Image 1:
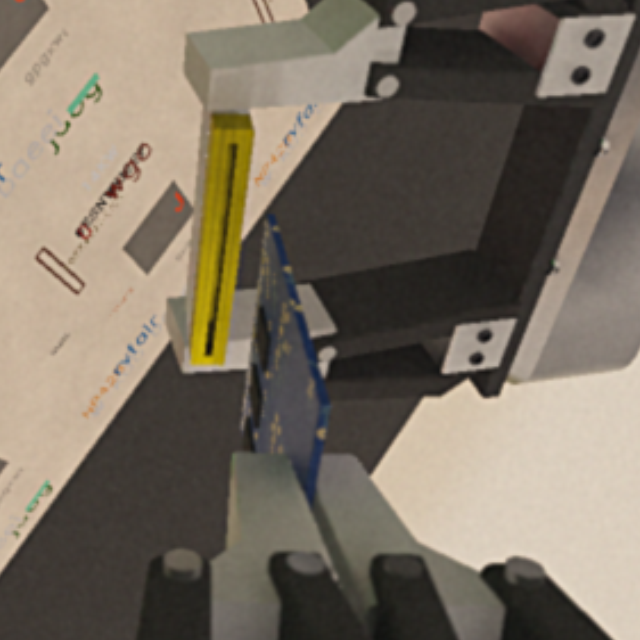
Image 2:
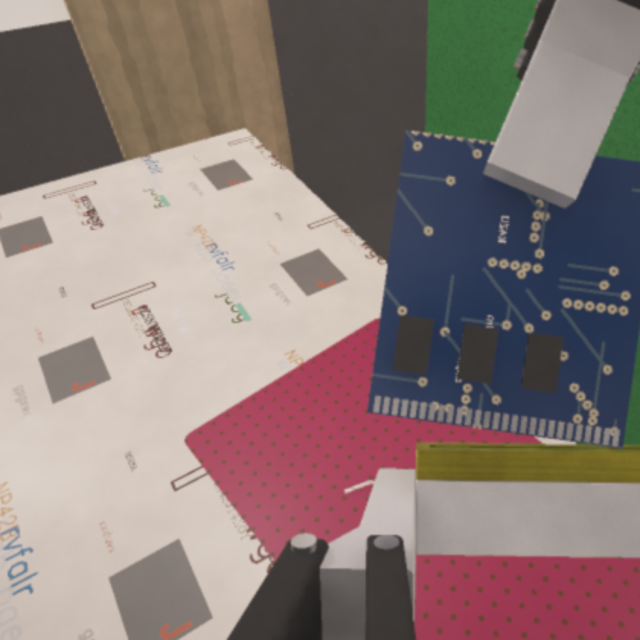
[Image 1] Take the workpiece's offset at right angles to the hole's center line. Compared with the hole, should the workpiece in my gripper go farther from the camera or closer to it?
It should go closer to the camera.
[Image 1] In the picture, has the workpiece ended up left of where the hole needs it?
No
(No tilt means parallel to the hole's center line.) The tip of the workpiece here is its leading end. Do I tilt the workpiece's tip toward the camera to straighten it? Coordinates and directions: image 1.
Yes.
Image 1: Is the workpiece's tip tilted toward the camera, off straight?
No.
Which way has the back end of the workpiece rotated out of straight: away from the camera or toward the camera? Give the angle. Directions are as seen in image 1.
Toward the camera, 8°
